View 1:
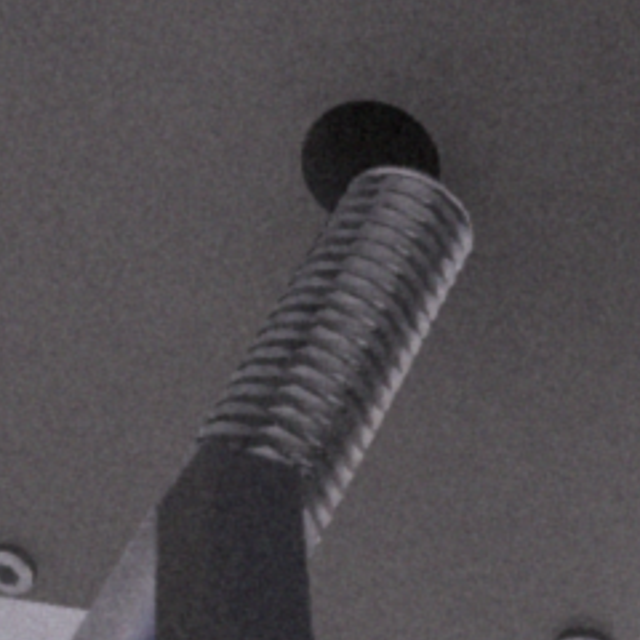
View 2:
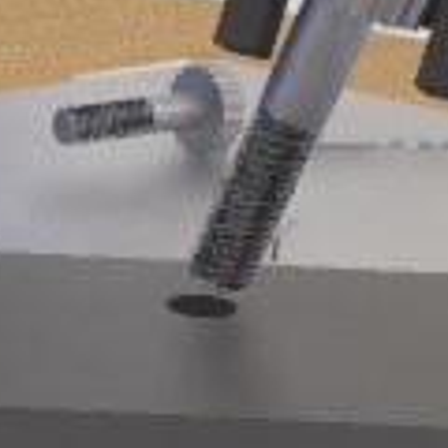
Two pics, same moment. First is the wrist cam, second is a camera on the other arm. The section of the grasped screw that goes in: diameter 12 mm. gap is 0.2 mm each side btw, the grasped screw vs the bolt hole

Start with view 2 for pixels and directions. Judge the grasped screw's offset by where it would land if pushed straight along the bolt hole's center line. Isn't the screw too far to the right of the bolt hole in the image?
Yes

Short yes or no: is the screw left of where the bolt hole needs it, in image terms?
No

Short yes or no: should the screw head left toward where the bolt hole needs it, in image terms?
Yes

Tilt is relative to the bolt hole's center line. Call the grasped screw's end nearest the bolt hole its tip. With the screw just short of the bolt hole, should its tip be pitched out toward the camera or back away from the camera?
Out toward the camera

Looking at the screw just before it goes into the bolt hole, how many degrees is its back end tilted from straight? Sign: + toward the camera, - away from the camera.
+11°

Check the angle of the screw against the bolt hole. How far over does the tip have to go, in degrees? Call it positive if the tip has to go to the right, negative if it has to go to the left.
+18°

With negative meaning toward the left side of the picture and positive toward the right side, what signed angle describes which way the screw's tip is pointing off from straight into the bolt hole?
-18°

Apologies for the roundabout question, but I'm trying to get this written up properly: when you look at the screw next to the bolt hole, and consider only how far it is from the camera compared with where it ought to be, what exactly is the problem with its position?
It's too far from the camera
